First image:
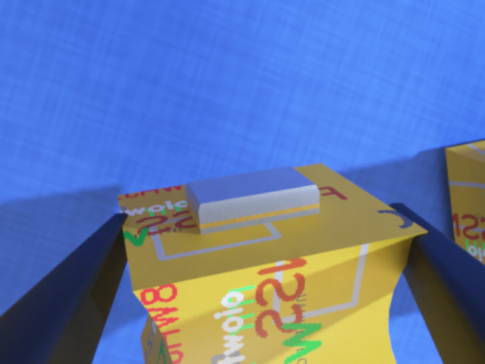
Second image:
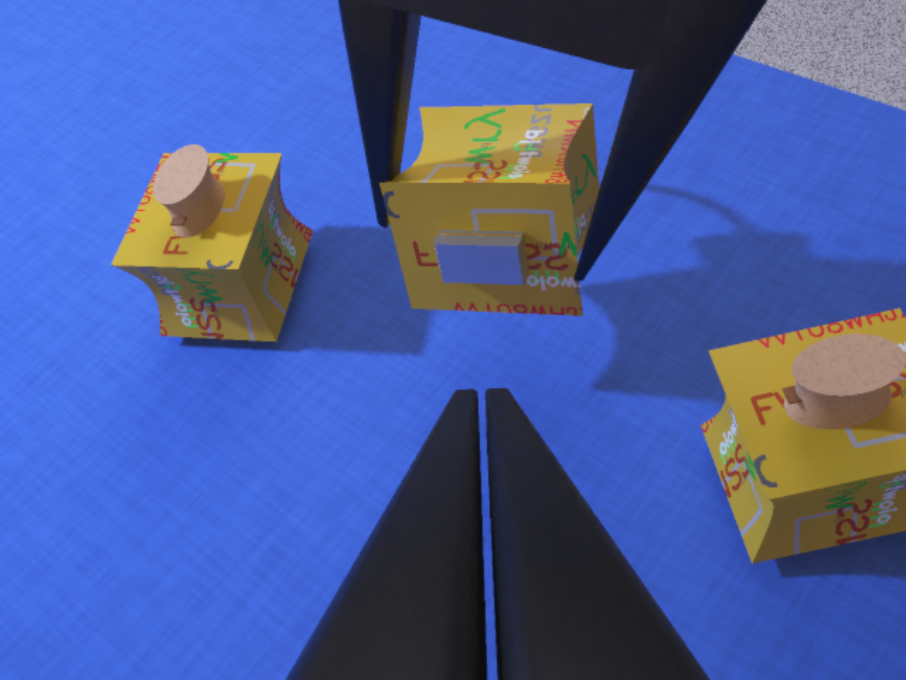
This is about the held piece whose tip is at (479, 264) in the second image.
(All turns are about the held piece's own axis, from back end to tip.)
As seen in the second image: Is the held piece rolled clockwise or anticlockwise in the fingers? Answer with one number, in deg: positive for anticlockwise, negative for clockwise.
17
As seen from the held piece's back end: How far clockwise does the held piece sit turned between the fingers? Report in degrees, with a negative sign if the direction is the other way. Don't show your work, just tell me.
17
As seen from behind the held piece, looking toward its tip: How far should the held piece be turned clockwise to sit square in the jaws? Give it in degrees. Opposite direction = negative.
-17
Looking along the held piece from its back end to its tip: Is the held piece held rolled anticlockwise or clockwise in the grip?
clockwise
